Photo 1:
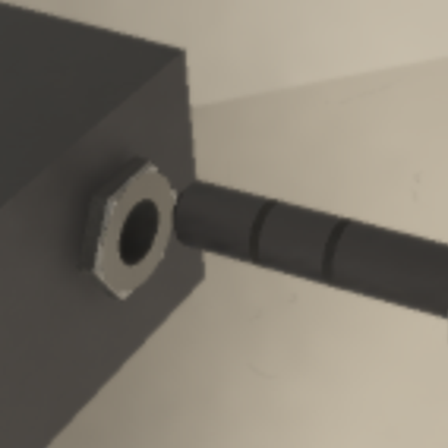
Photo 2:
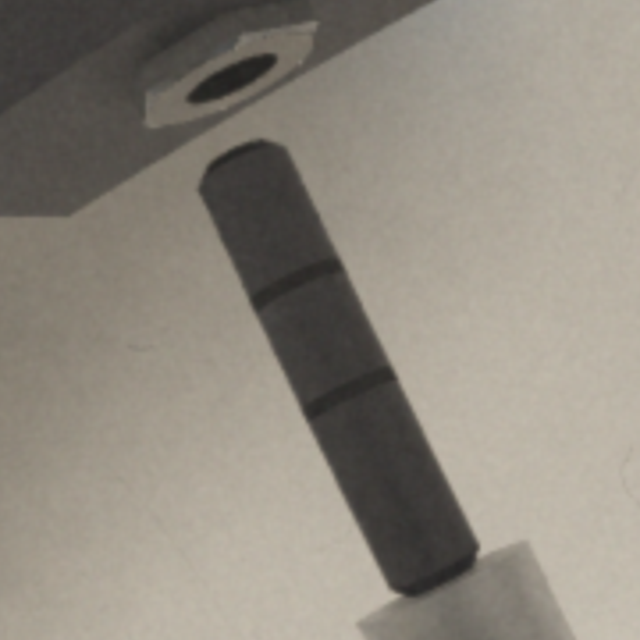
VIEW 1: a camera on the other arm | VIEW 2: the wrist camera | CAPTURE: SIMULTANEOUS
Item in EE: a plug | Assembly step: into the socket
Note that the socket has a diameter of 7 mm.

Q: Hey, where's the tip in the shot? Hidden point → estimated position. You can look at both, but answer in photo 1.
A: (184, 210)
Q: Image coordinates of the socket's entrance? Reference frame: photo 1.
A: (138, 232)
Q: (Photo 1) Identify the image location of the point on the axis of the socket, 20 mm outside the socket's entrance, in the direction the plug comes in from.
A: (316, 292)
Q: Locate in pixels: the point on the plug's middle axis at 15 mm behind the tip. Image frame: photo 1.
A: (324, 248)
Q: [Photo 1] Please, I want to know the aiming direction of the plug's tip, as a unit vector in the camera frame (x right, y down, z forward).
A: [-0.87, -0.24, 0.43]
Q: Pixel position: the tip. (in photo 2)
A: (236, 156)
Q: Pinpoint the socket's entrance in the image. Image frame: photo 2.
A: (231, 78)
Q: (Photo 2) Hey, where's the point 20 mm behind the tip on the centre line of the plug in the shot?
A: (370, 438)
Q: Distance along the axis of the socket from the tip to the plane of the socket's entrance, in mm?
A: 6.2 mm
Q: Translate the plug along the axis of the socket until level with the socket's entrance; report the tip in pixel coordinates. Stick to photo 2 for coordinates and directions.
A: (197, 73)
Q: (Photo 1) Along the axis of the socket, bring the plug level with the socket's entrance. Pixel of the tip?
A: (131, 193)
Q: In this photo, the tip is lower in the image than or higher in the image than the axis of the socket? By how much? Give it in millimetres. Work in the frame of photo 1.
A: 3.4 mm higher
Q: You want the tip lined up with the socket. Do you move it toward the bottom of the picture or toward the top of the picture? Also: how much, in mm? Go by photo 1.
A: 3.4 mm down
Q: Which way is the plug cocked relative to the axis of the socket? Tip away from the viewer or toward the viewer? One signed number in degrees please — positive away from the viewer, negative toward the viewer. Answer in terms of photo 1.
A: 2
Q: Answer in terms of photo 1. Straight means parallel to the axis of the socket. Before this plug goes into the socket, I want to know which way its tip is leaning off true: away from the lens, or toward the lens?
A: Away from the lens
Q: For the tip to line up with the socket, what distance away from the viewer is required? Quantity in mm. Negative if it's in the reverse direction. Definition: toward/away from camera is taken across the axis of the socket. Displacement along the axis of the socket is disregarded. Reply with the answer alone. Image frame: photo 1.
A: 3.8
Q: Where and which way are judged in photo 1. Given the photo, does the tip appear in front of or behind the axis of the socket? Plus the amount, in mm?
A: 3.8 mm in front
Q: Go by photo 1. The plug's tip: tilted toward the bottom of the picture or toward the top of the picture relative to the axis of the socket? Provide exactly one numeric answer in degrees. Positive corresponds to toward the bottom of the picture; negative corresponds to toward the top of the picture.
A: 3
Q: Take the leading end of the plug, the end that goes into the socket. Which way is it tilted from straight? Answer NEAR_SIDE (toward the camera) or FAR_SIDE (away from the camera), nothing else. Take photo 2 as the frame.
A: FAR_SIDE
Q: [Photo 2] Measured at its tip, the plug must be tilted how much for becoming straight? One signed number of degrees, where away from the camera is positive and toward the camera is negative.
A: -3°
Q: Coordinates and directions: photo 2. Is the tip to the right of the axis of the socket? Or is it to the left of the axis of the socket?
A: left
